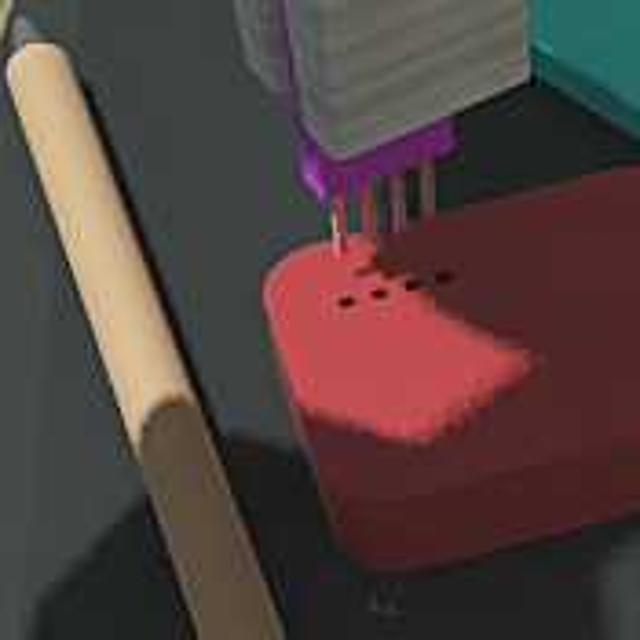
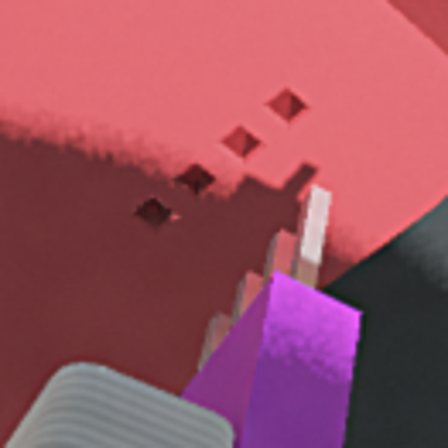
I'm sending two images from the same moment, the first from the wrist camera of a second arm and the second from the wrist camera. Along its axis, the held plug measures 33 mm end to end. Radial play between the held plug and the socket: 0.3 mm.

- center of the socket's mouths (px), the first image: [395, 288]
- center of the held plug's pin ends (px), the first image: [386, 233]
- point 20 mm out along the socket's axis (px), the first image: [371, 135]
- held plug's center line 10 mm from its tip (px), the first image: [378, 159]
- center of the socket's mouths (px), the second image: [218, 163]
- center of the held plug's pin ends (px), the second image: [268, 260]
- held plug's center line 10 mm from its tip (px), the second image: [240, 395]
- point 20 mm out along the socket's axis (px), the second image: [170, 441]
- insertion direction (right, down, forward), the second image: [-0.01, -0.59, 0.81]
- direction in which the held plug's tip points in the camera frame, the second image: [0.04, -0.58, 0.81]
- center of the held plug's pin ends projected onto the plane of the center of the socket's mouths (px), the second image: [273, 217]
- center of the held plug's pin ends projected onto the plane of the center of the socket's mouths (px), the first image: [390, 260]
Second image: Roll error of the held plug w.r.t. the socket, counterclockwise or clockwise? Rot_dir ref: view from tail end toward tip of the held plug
counterclockwise
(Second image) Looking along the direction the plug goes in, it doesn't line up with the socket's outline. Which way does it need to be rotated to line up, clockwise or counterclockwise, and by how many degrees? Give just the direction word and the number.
clockwise 15
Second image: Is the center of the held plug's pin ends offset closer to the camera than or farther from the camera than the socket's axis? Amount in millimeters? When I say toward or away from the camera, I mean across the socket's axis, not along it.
farther, 3.2 mm
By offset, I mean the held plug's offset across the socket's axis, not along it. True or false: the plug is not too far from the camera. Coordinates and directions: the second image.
False
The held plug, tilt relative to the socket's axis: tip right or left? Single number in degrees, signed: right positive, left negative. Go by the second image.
+3
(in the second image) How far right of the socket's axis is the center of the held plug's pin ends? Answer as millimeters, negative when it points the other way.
+3.3
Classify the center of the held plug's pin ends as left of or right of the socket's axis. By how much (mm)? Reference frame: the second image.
right, 3.3 mm
